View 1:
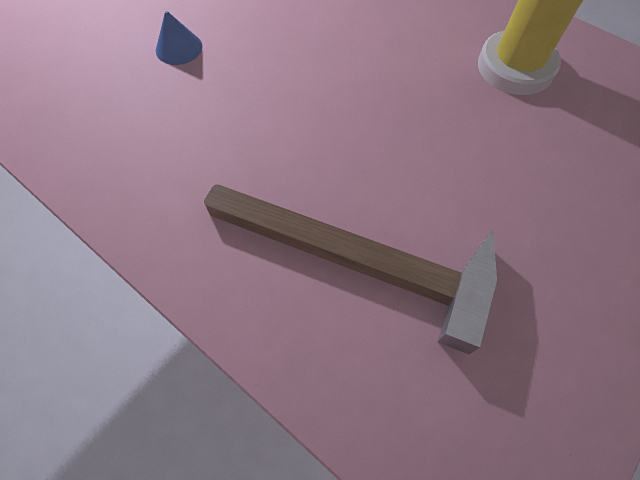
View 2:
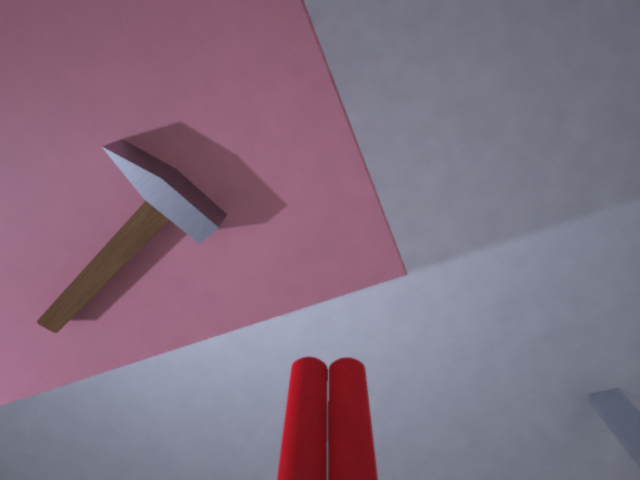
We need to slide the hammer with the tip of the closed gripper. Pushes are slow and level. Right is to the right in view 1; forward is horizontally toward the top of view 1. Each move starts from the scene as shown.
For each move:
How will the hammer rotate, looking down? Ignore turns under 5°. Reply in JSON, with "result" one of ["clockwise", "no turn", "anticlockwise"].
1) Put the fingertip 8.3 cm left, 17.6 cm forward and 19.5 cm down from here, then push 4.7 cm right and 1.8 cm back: {"result": "clockwise"}
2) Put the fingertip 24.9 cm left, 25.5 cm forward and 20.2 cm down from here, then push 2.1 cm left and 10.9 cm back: {"result": "anticlockwise"}
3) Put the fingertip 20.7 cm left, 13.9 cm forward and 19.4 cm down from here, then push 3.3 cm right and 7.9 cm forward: {"result": "clockwise"}
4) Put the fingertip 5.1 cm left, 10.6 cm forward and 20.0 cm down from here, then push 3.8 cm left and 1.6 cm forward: {"result": "no turn"}
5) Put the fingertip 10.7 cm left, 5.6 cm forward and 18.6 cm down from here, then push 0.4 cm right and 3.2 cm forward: {"result": "no turn"}
